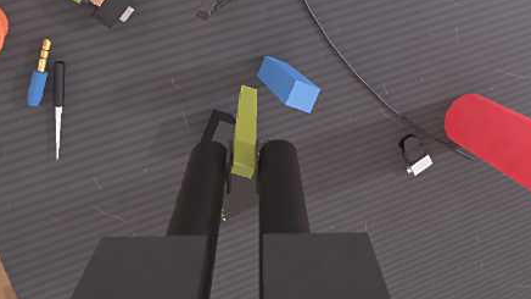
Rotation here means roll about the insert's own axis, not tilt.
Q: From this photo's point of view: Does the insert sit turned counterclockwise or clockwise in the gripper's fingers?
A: Clockwise
